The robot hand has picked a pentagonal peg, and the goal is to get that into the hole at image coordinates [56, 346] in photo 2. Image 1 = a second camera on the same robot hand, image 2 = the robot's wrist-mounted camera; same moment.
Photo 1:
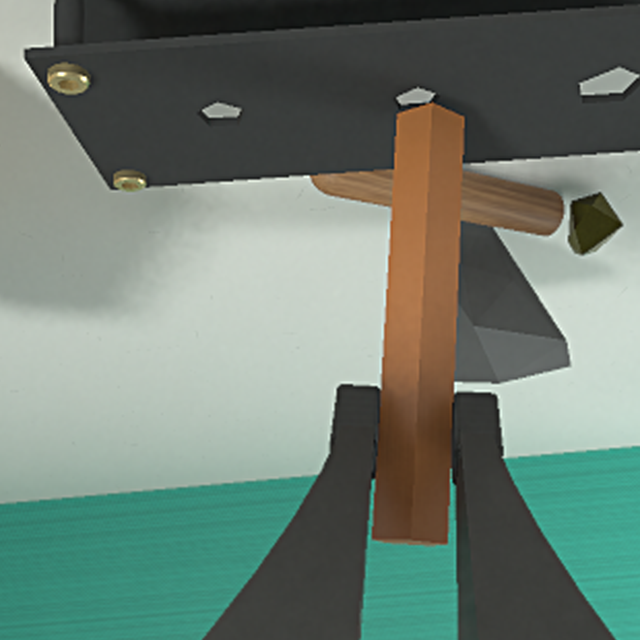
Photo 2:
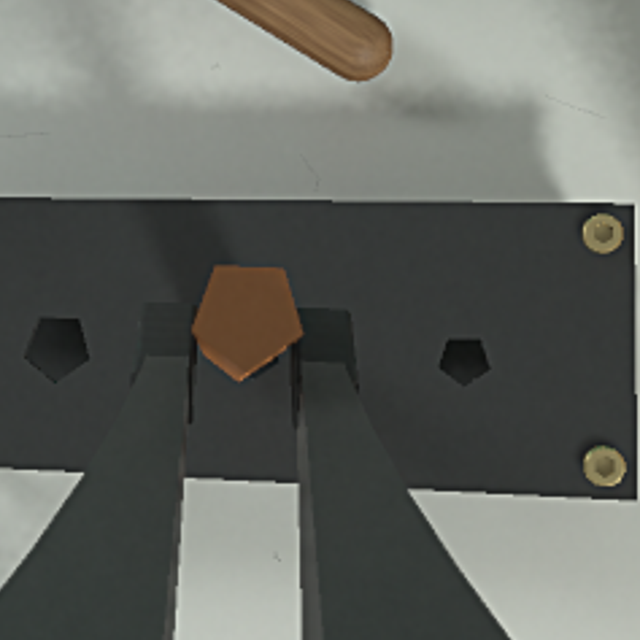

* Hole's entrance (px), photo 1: [610, 87]
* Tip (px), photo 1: [430, 120]
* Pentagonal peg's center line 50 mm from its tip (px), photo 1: [417, 380]
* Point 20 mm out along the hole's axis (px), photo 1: [626, 184]
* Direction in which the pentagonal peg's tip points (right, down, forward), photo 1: [0.06, -0.96, 0.27]
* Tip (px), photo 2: [239, 344]
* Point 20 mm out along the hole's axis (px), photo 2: [23, 340]
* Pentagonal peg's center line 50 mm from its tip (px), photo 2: [244, 328]
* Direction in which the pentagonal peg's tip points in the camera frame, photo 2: [0.03, 0.13, 0.99]
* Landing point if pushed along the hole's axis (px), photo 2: [241, 345]
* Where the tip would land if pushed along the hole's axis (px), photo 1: [428, 104]
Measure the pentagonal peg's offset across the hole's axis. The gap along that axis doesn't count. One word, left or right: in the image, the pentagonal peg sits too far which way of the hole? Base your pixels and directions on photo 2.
right
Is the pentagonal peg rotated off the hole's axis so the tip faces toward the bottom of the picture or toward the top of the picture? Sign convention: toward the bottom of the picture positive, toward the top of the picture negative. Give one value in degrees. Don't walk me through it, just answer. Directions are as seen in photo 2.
-1
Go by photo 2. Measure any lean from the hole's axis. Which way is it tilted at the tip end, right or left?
left
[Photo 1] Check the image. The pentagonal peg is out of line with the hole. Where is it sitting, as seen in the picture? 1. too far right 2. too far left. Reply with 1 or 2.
2
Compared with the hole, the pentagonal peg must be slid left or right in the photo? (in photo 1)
Right
